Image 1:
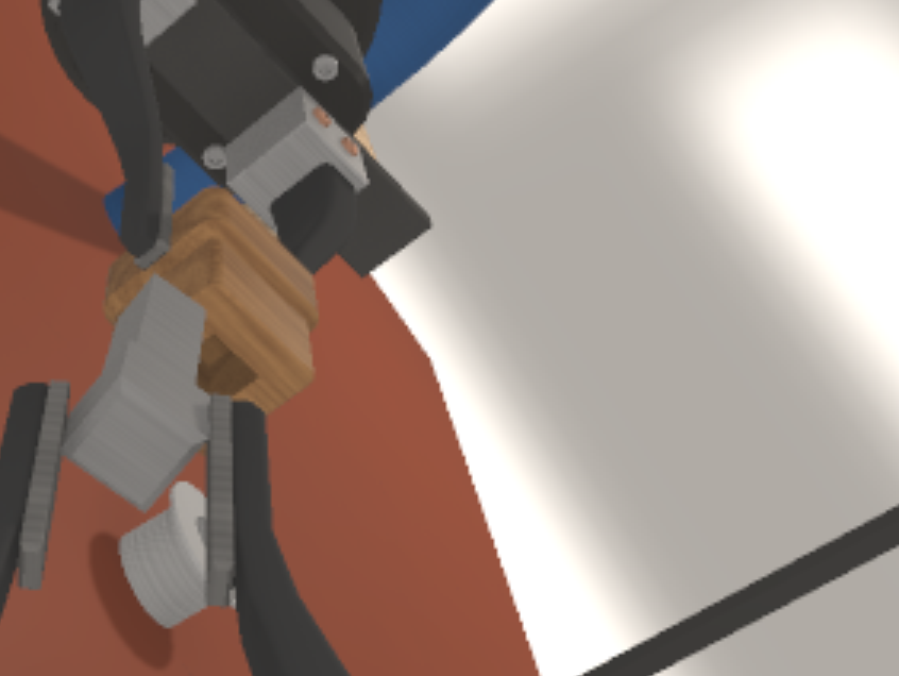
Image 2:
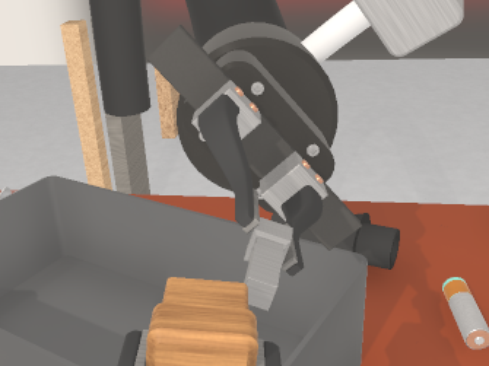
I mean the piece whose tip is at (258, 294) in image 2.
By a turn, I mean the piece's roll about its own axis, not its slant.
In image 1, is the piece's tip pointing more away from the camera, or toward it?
Away
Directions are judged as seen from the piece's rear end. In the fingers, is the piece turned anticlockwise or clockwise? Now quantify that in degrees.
31.6° clockwise
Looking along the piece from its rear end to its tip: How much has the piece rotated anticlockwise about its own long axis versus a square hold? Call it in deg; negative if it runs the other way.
-31.6
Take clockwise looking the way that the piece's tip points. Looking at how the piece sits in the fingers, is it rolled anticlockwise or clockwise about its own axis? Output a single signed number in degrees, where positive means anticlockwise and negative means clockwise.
-31.6
